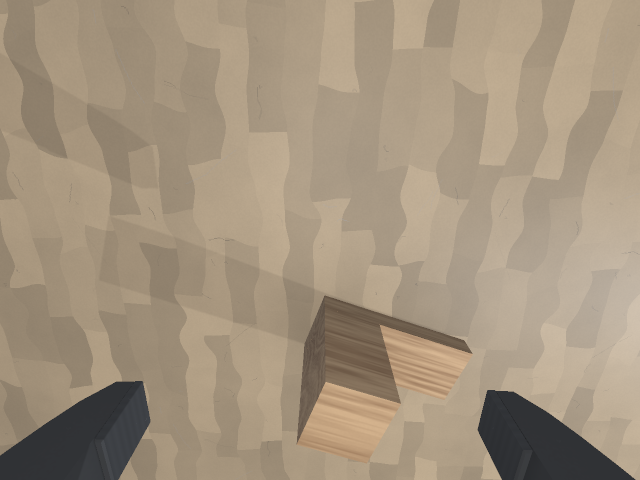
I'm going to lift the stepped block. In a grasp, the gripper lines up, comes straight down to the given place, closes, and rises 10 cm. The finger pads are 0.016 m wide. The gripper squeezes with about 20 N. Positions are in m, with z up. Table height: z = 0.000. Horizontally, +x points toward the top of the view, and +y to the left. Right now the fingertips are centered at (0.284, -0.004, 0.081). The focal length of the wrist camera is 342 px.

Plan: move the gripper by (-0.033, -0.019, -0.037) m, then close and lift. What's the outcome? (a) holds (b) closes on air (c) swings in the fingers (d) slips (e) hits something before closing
a

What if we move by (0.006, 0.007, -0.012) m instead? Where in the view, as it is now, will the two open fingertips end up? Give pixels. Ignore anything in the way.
(142, 358) and (448, 366)

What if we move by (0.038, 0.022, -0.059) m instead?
(147, 223) and (385, 229)
